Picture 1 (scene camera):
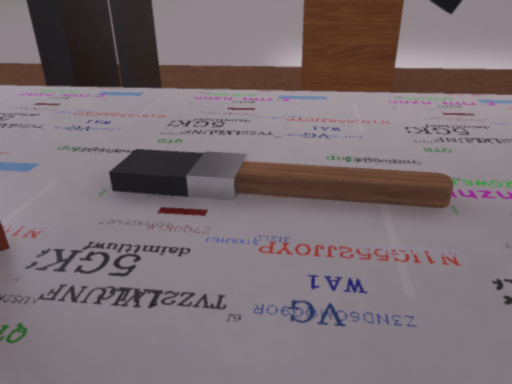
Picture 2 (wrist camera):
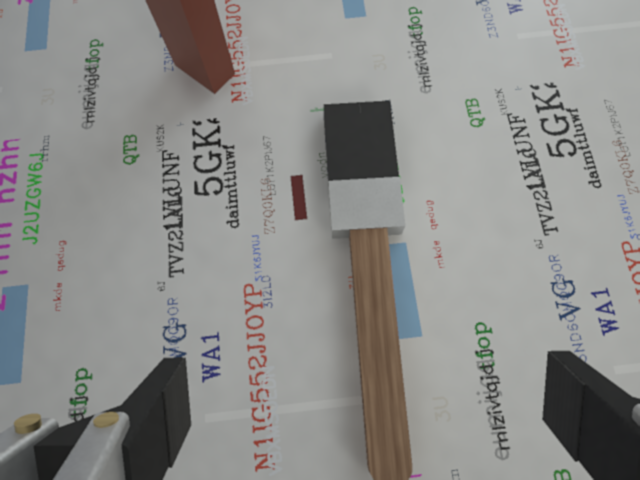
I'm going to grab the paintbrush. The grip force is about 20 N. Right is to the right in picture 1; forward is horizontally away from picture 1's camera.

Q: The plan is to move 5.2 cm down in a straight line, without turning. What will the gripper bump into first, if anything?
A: Nothing
